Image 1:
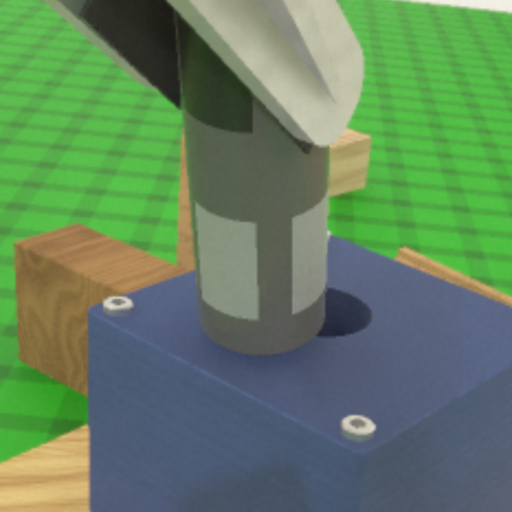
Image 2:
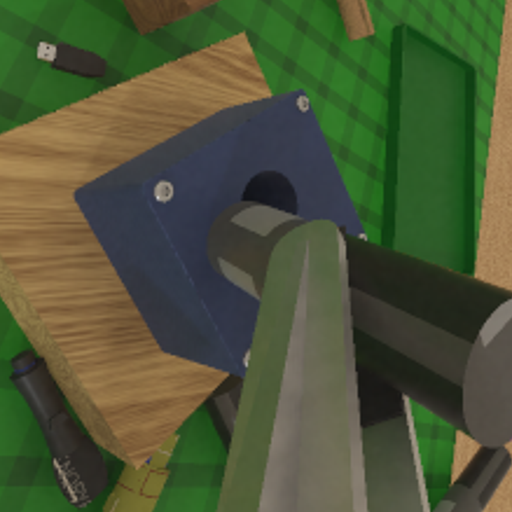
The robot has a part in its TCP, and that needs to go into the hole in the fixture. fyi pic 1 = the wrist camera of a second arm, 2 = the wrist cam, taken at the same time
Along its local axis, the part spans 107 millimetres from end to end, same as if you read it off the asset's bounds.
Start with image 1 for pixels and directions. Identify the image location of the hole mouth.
(313, 309)

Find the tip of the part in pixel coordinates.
(262, 313)

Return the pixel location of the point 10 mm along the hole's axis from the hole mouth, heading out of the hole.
(318, 269)

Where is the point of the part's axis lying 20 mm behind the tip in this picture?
(259, 235)

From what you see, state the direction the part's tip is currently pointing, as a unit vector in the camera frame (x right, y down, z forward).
[-0.01, 0.70, 0.72]

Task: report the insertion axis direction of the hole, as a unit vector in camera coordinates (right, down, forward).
[-0.10, 0.84, 0.53]

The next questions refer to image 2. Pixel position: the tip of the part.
(243, 240)

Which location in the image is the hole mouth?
(270, 206)

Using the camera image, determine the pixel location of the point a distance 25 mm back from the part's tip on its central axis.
(281, 258)

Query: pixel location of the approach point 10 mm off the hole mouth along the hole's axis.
(288, 206)

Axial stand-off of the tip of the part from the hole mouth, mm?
5.6 mm

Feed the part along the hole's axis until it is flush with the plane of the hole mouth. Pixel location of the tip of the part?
(234, 239)

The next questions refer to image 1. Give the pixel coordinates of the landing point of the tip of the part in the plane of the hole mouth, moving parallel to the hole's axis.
(259, 336)

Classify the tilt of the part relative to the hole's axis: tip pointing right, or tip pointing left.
Right

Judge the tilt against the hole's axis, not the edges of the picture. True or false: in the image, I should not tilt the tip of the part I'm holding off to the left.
False

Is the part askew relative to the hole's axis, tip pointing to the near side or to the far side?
Far side

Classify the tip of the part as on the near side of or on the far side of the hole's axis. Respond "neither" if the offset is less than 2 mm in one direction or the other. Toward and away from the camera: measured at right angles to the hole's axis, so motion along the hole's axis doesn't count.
Near side

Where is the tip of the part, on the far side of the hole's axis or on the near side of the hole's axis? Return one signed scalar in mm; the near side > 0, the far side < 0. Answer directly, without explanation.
16.5

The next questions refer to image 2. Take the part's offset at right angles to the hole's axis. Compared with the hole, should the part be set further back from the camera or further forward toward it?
Further back

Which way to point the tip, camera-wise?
Toward the camera.
